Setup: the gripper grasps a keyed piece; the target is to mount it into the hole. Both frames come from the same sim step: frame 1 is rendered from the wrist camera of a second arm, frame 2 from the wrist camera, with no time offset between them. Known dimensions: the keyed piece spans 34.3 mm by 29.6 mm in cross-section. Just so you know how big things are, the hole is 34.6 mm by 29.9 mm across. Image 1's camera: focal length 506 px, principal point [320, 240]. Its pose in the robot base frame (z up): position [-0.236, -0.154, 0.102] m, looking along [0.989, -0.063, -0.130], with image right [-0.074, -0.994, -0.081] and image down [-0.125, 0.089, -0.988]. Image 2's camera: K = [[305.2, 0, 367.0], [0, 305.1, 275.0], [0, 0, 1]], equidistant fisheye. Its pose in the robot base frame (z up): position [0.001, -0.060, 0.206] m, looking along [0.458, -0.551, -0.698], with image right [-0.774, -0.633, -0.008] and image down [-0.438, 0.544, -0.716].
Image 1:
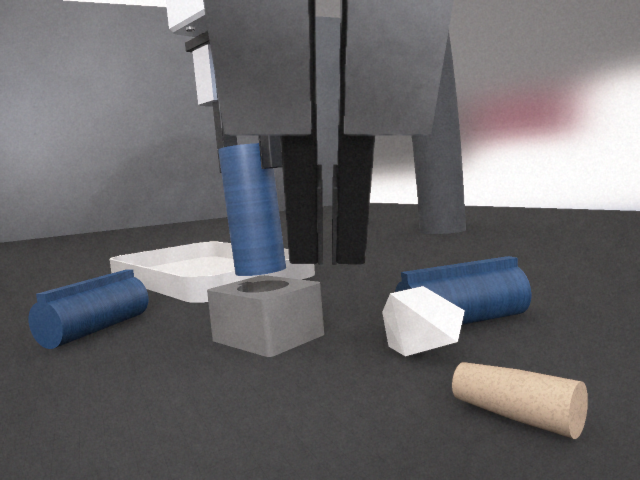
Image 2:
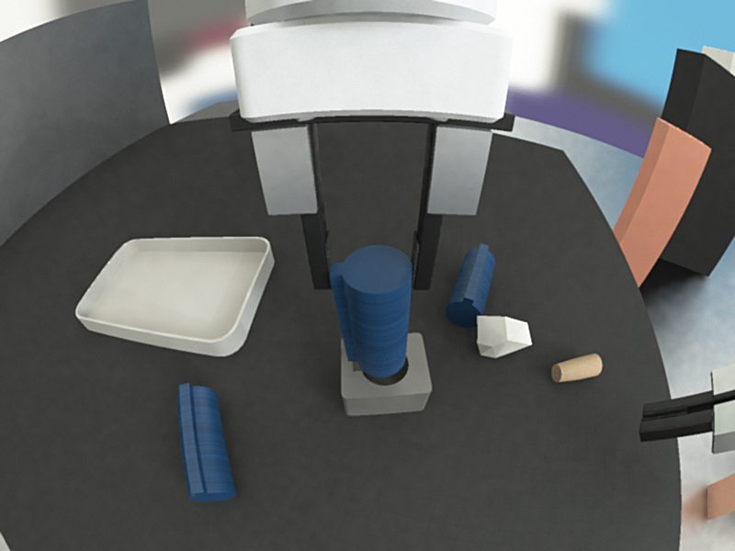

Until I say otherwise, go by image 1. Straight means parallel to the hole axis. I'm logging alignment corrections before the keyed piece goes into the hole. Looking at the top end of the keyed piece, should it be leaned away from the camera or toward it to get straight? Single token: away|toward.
toward

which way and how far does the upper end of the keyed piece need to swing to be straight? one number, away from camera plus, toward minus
-2°

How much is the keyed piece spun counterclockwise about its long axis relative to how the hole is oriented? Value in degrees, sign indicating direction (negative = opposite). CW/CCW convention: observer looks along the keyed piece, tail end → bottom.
-4

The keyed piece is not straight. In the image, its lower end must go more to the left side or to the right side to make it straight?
left

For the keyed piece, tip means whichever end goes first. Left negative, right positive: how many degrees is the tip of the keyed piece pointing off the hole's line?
2°

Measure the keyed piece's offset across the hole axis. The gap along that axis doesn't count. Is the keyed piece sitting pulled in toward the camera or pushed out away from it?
Pushed out away from the camera, 2.6 mm.

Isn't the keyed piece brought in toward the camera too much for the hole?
No
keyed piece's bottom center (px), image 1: [260, 270]
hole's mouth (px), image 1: [263, 286]
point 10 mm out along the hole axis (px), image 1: [261, 269]
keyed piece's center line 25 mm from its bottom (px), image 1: [255, 228]
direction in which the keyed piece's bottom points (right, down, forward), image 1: [0.12, 0.99, 0.10]
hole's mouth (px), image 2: [384, 363]
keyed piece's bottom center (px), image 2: [381, 355]
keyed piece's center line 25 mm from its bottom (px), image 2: [379, 331]
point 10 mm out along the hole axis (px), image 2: [385, 355]
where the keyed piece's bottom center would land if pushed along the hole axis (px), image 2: [380, 362]
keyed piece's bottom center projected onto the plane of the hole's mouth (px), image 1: [262, 285]
